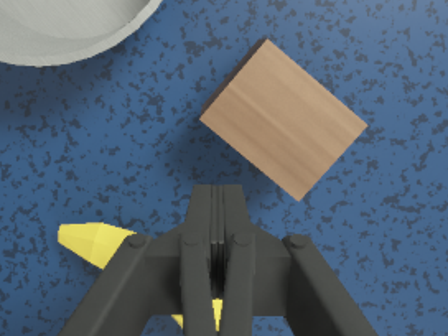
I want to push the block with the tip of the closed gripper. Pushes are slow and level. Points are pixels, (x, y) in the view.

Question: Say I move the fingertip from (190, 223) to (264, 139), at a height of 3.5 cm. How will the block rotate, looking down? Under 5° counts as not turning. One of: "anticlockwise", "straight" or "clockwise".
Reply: straight
